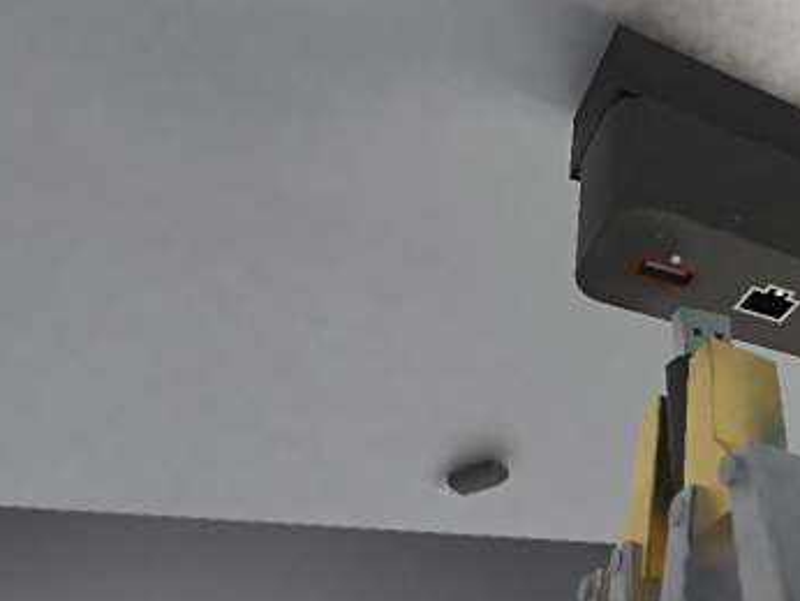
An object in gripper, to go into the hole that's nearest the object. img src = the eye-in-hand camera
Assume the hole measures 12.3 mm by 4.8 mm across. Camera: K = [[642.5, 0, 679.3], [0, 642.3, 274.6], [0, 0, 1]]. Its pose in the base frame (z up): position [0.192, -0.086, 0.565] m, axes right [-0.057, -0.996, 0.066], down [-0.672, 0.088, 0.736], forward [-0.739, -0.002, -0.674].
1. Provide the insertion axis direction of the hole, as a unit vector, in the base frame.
[0.00, 0.00, -1.00]

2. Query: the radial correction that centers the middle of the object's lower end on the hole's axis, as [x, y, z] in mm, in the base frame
[4.4, 7.0, 0.0]

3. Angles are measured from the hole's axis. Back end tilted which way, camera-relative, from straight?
Away from the camera.

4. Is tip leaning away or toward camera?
toward

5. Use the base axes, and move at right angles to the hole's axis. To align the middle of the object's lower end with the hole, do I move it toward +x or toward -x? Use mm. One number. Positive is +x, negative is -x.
4

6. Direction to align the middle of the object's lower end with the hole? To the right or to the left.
Left

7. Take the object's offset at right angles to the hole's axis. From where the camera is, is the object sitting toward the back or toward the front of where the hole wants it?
back

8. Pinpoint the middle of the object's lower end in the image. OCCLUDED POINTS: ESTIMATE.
[700, 315]

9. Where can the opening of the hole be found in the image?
[664, 273]

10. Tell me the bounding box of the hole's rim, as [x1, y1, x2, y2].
[634, 258, 694, 287]

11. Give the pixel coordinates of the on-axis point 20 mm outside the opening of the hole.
[669, 347]

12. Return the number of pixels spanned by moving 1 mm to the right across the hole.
4.5

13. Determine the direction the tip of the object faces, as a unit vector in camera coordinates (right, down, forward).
[-0.06, -0.84, 0.53]

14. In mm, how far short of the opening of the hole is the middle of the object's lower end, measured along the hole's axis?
9 mm

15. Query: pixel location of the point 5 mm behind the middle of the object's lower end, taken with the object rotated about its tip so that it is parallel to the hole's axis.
[702, 333]

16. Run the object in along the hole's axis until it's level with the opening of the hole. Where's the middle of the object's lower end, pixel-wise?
[697, 283]

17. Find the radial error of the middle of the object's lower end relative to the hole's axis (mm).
8 mm

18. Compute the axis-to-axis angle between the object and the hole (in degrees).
10 deg
